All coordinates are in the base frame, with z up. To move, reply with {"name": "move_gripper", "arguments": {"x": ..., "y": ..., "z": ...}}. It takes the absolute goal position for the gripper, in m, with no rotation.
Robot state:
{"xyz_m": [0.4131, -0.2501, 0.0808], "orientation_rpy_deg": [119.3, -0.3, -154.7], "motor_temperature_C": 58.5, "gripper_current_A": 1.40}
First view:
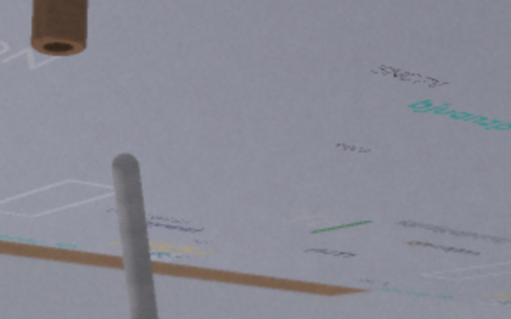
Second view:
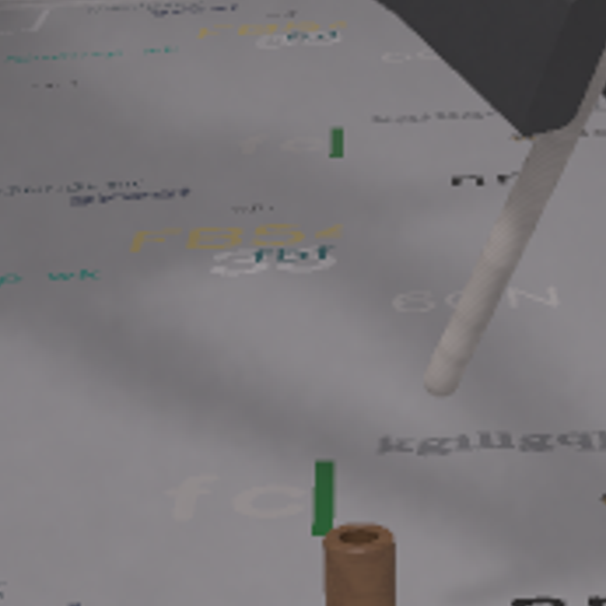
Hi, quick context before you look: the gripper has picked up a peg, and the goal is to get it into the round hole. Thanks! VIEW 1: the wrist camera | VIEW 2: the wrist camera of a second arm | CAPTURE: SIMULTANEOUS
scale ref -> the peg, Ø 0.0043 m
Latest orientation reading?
[119.3, -0.3, -154.7]
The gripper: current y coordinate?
-0.2501
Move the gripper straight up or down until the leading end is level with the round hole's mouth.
{"name": "move_gripper", "arguments": {"x": 0.4131, "y": -0.2501, "z": 0.0645}}
